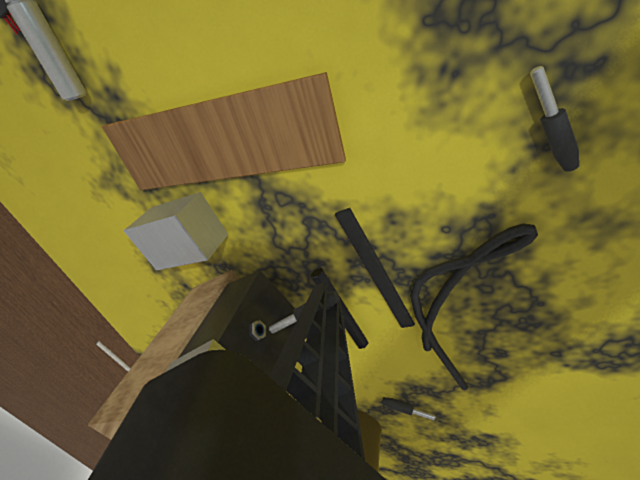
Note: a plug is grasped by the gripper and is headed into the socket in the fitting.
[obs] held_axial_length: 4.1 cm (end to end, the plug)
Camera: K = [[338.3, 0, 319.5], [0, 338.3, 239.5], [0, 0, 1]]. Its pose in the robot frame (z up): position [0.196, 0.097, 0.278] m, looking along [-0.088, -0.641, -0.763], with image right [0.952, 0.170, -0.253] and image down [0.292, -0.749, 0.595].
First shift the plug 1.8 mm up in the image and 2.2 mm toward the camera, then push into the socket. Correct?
Not yet. That move goes the wrong way. Tilt the plug's back end 10° down in the image and 9° toward the camera, pivoting on its leading end. Move the plug 1.8 mm up in the image and 2.2 mm away from the camera. Then guide it straight in.
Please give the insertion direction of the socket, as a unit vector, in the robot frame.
[-0.69, -0.72, 0.00]
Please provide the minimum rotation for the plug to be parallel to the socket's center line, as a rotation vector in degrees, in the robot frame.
[9, -9, -2]
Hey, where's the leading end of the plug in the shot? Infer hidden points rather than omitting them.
[271, 330]
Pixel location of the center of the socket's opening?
[259, 329]
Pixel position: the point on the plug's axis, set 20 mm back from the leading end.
[301, 314]
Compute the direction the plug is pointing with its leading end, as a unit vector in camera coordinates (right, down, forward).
[-0.80, 0.48, 0.35]
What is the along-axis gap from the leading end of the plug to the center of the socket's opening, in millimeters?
10.1 mm
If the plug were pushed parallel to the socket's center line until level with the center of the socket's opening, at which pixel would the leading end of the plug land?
[257, 333]
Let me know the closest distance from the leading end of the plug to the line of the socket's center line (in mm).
2.8 mm
